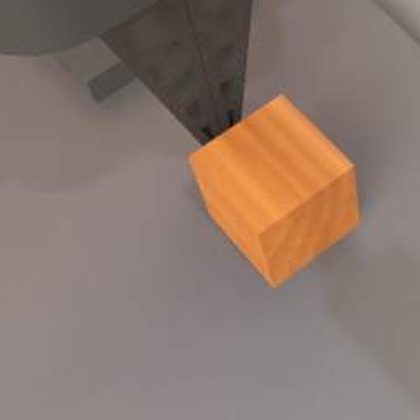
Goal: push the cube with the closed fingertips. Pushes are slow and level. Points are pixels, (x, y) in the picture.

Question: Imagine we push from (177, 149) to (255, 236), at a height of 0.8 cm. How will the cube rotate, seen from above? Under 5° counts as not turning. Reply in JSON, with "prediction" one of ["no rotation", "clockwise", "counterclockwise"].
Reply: {"prediction": "counterclockwise"}
